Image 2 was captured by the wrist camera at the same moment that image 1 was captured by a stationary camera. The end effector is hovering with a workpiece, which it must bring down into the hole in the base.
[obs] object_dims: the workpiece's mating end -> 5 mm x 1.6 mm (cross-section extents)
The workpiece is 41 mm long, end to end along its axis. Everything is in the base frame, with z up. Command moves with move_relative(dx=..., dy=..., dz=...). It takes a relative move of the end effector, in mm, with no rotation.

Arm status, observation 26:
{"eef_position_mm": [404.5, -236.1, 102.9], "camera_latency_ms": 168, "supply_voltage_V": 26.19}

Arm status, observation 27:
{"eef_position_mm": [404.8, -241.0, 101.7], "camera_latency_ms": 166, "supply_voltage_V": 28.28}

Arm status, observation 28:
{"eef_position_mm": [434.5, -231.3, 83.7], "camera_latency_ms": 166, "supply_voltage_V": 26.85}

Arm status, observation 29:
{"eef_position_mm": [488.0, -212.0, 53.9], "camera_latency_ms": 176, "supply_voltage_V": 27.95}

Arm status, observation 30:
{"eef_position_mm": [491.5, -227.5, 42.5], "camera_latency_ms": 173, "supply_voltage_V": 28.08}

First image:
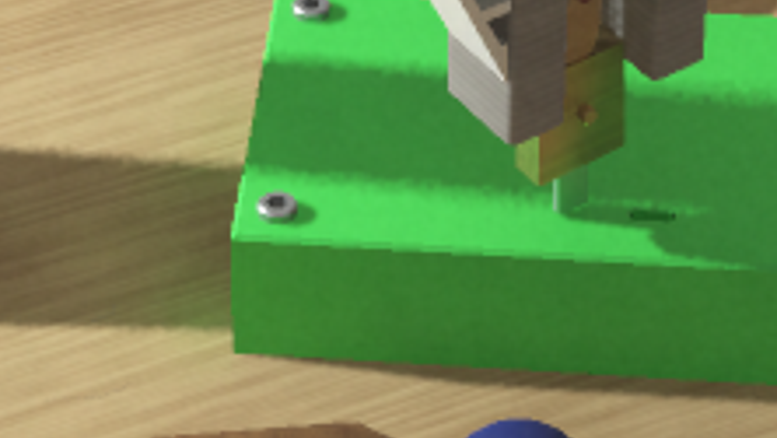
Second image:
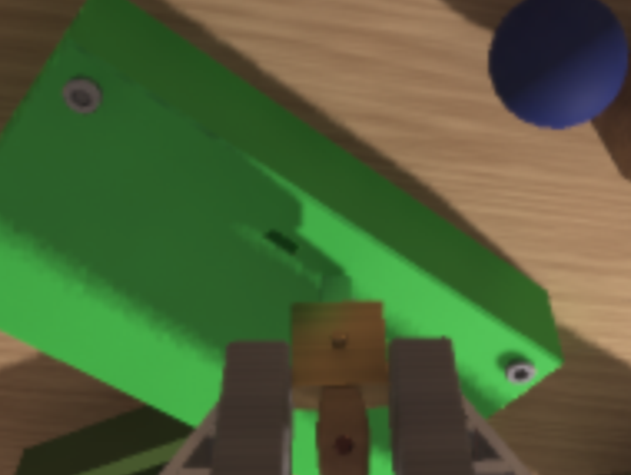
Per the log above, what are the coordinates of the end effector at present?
[491.5, -227.5, 42.5]
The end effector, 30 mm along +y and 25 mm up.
move_relative(dx=0.0, dy=30.0, dz=25.0)
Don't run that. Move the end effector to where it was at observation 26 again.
move_relative(dx=-87.0, dy=-8.6, dz=60.4)
